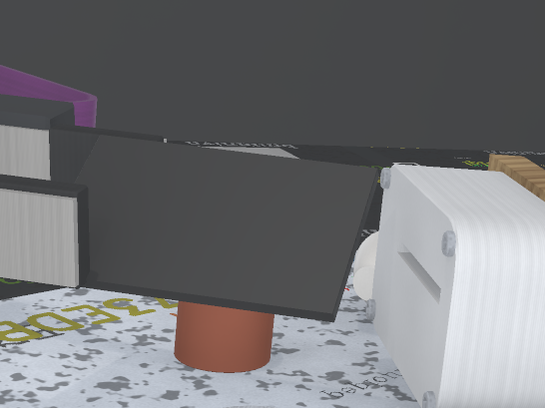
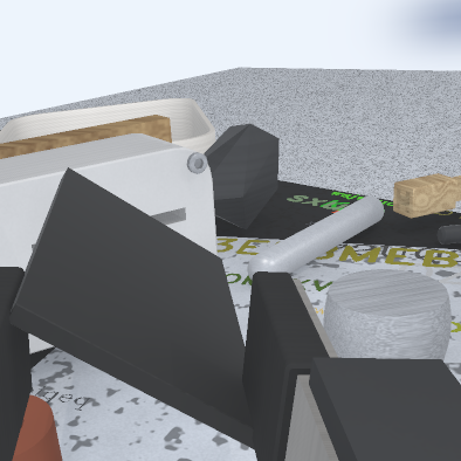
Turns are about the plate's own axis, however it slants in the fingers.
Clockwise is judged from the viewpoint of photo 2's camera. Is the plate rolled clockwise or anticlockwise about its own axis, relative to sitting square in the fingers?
clockwise
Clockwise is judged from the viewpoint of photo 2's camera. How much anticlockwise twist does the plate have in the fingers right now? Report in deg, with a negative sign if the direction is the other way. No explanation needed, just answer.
-31
